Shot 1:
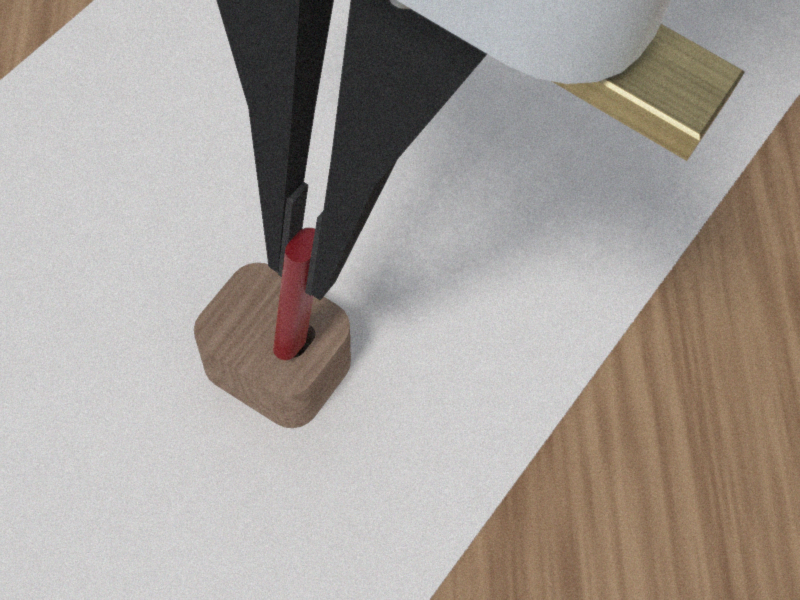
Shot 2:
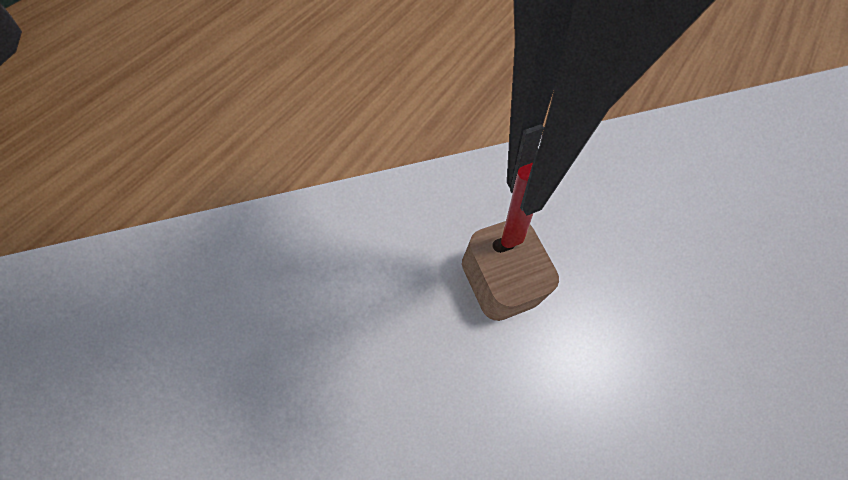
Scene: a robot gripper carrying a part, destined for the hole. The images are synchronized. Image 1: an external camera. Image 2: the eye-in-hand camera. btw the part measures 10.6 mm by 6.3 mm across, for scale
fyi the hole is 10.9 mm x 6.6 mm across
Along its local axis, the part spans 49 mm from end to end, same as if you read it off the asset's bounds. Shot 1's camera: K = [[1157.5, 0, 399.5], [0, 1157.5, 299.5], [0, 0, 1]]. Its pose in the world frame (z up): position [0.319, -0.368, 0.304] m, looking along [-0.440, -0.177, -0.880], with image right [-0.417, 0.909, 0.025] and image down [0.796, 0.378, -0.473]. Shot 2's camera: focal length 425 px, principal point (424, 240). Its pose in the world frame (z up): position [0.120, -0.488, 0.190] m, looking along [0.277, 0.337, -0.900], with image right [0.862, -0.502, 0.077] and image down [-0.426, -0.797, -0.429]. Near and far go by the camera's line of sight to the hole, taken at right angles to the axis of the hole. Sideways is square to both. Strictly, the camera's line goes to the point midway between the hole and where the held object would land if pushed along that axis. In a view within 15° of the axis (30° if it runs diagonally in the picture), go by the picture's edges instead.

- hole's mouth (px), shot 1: (298, 340)
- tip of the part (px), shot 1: (289, 344)
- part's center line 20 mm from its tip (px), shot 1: (295, 307)
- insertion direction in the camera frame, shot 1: [-0.03, 0.47, 0.88]
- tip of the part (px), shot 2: (512, 239)
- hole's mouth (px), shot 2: (504, 244)
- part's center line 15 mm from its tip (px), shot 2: (517, 222)
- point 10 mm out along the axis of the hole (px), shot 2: (509, 234)
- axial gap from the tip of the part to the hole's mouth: 3.0 mm
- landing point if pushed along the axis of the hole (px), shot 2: (511, 242)
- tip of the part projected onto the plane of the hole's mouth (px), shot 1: (290, 348)
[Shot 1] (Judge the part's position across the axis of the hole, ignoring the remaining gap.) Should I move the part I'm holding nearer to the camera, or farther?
I should move it farther.
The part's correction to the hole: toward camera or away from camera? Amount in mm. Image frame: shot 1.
Away from camera, 2.2 mm.
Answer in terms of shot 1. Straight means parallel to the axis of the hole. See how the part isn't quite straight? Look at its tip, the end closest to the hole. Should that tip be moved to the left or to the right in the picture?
Right
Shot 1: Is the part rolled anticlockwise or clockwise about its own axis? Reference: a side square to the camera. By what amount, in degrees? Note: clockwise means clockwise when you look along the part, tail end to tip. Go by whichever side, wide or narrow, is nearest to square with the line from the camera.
28.3° clockwise
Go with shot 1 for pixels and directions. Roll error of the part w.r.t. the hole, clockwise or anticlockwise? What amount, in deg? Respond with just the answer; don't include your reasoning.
0.0°
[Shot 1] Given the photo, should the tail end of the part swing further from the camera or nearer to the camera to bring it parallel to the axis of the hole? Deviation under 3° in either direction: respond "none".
none
